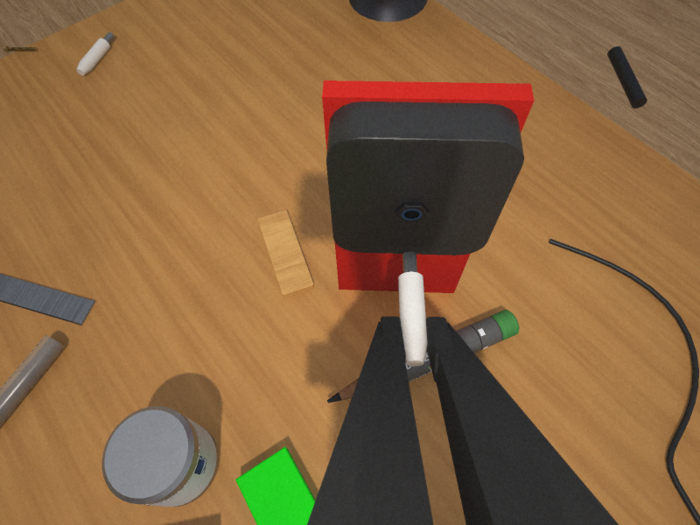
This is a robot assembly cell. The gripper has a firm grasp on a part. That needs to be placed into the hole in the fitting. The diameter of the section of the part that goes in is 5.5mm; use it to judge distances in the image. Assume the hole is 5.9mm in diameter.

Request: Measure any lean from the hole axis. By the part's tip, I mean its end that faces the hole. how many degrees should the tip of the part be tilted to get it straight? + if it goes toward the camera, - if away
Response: +3°

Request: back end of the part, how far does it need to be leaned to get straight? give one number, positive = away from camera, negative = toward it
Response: +3°

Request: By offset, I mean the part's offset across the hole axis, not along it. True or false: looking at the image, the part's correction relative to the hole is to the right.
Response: True

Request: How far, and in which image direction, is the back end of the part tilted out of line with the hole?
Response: 2° to the right

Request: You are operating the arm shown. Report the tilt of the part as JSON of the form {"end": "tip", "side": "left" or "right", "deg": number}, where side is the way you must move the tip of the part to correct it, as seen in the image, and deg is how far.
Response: {"end": "tip", "side": "right", "deg": 2}

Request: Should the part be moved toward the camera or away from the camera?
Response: toward the camera

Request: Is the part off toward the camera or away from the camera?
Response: away from the camera

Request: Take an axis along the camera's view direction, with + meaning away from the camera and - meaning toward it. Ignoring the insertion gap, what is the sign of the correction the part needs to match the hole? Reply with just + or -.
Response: -
